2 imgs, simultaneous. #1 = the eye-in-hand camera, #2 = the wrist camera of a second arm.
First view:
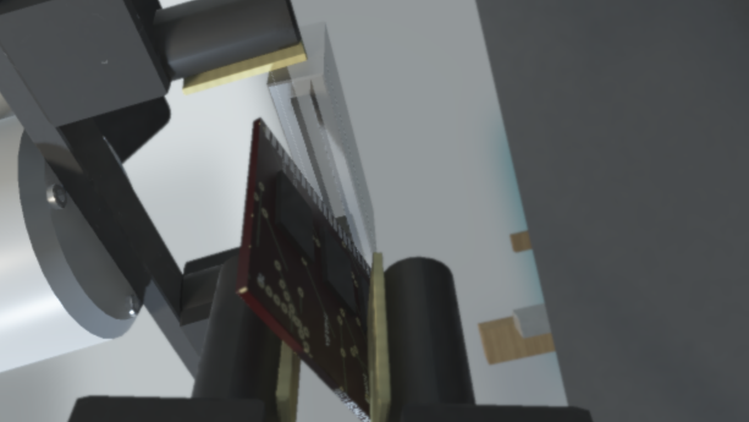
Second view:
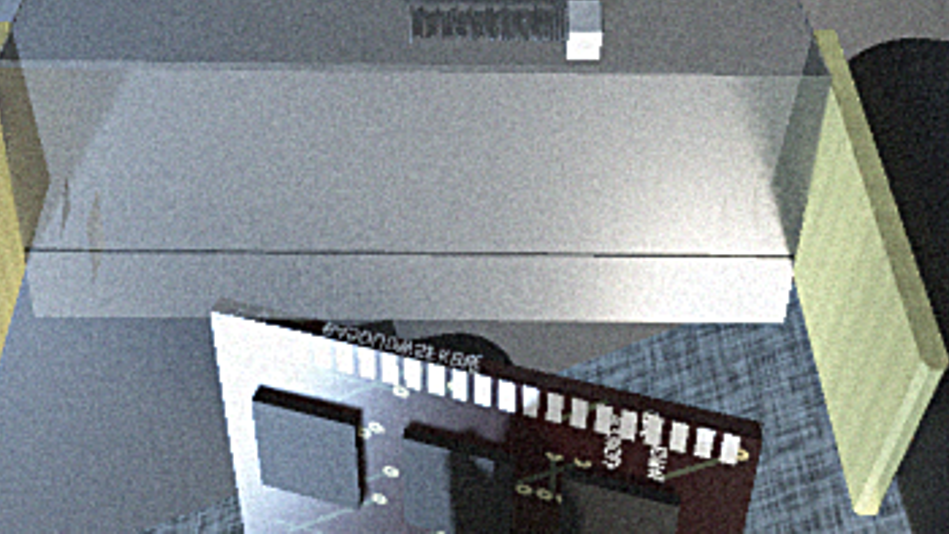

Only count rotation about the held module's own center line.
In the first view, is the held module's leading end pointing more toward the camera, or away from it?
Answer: Away
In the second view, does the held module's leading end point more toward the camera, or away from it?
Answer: Toward
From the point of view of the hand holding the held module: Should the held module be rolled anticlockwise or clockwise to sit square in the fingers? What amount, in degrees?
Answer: Clockwise, 30°
